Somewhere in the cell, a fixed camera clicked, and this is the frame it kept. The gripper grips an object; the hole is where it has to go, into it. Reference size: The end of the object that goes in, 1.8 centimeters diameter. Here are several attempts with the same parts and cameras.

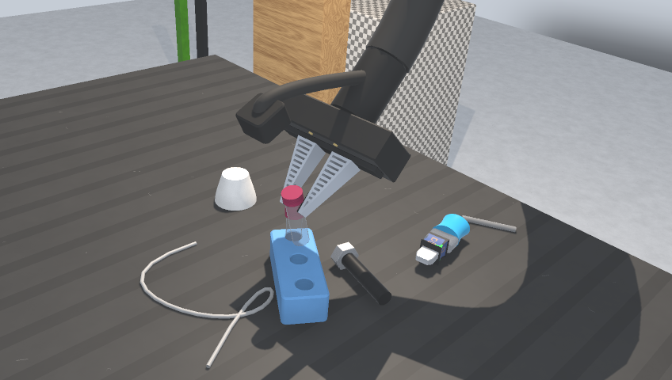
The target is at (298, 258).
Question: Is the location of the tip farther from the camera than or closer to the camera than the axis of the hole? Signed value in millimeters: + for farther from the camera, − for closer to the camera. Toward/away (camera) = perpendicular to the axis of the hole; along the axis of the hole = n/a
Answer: 1.5

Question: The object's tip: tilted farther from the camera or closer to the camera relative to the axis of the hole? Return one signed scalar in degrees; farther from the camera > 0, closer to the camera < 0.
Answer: 11

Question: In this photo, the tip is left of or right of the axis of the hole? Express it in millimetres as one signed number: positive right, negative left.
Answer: 1.7

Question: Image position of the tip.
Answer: (301, 240)

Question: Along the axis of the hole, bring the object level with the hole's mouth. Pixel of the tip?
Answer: (300, 257)

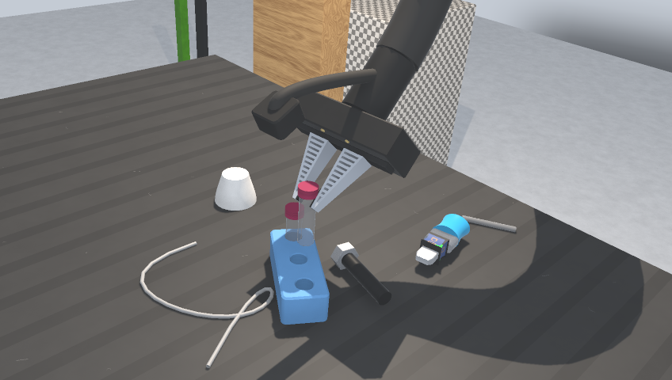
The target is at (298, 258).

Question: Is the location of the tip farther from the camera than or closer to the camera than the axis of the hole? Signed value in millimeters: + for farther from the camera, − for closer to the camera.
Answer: 7.4

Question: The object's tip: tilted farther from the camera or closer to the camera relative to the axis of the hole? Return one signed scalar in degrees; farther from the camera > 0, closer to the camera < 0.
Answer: 0

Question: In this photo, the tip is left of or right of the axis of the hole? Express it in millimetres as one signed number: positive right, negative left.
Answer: 6.4

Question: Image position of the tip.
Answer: (305, 241)

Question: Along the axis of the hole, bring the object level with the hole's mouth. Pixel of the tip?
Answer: (304, 254)

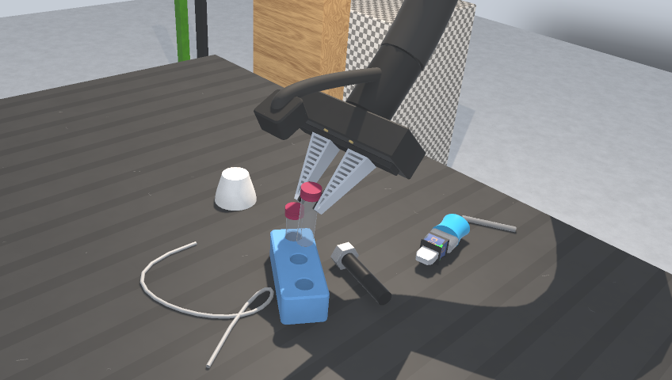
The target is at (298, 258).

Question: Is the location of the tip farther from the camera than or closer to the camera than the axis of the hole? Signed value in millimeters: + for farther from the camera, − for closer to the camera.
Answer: -2.2

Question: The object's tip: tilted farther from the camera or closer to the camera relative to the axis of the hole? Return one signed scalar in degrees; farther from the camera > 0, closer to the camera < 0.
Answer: 3

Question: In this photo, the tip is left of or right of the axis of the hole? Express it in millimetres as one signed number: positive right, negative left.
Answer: 5.5

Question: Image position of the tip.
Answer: (304, 242)

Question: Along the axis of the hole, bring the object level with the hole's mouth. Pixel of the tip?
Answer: (303, 260)

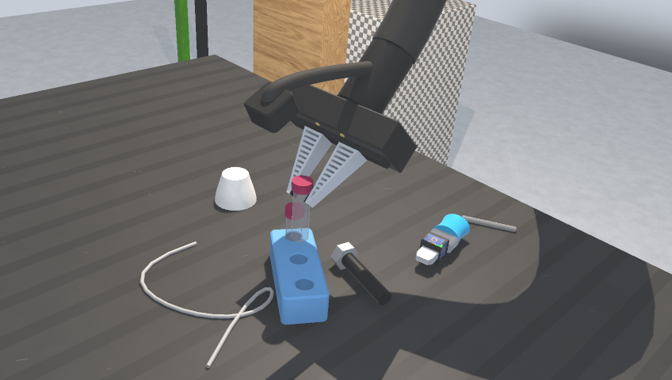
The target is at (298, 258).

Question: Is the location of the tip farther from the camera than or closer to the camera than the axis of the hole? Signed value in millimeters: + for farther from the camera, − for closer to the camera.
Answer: 0.0

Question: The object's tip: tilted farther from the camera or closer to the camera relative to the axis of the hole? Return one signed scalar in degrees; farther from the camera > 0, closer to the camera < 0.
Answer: 0

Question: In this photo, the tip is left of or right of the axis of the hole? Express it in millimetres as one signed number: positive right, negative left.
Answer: 0.0

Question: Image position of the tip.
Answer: (299, 237)

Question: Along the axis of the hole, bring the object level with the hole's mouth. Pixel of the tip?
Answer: (298, 258)

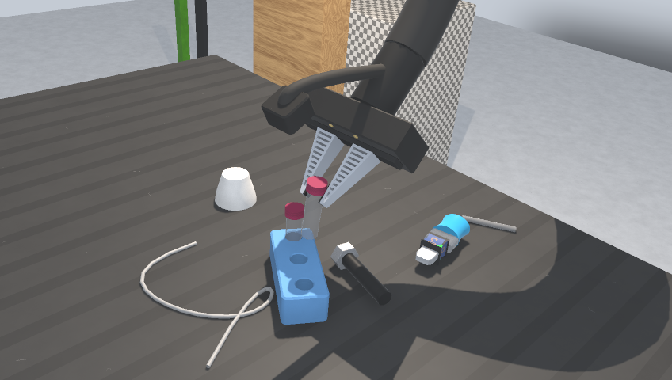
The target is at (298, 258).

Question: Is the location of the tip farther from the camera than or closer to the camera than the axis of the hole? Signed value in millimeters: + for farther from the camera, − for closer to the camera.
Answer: 12.9

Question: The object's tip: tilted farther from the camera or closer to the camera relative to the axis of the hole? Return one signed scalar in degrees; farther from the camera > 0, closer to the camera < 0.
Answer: 4

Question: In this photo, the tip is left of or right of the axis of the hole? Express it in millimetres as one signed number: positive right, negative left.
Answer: 9.9

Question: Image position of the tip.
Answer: (309, 234)

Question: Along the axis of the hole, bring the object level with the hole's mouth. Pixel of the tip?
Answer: (308, 251)

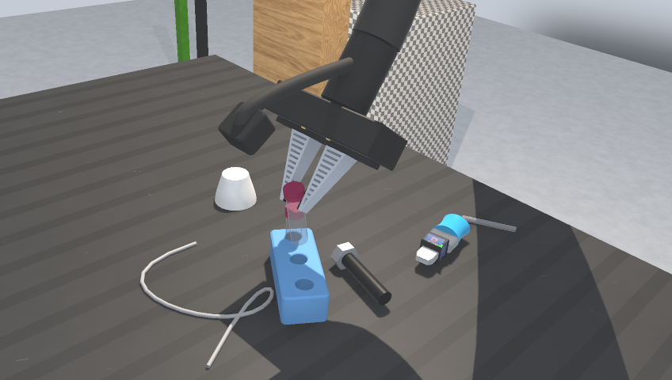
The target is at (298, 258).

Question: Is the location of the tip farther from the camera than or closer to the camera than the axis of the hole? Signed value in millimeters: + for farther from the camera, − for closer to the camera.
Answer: -2.5

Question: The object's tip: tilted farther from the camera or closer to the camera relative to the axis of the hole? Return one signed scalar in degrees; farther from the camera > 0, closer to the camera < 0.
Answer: 7

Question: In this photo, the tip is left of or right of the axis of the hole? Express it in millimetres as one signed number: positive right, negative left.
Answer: 0.0

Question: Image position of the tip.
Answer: (299, 240)

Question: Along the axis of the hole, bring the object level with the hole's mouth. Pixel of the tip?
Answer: (298, 259)

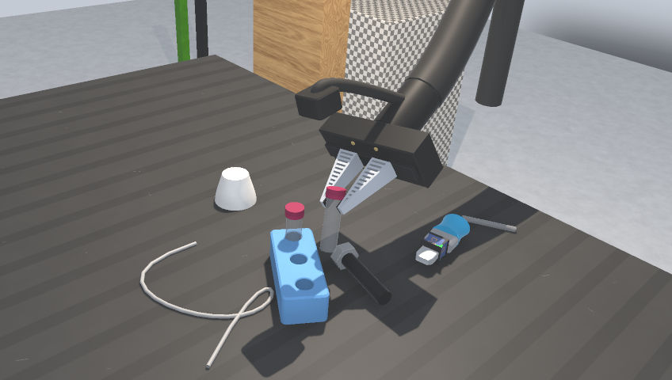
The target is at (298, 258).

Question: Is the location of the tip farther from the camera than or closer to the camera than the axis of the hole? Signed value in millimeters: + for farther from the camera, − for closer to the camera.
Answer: 11.7

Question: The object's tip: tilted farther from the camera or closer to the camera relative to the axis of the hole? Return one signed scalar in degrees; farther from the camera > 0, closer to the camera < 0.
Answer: -18

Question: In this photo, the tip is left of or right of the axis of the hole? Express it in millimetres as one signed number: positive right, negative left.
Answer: 31.2

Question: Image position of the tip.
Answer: (327, 250)

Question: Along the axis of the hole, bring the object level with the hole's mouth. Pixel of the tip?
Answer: (327, 253)

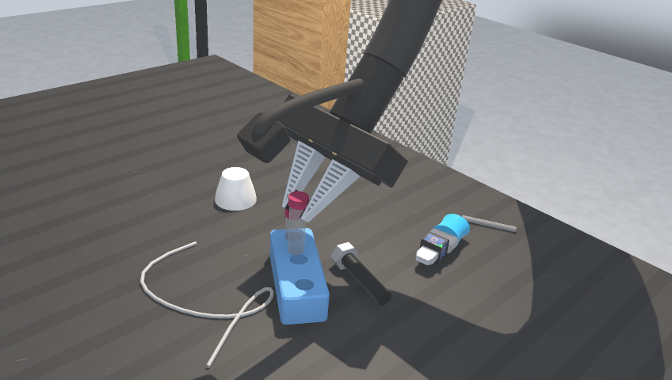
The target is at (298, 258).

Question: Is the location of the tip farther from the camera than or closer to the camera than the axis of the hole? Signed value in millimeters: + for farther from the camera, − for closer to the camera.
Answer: 13.7

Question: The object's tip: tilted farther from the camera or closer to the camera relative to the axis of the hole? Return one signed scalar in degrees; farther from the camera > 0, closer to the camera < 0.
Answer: -1

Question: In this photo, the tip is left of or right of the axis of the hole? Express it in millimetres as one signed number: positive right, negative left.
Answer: -3.7

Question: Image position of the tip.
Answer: (295, 250)

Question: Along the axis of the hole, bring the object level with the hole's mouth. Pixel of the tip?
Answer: (295, 250)
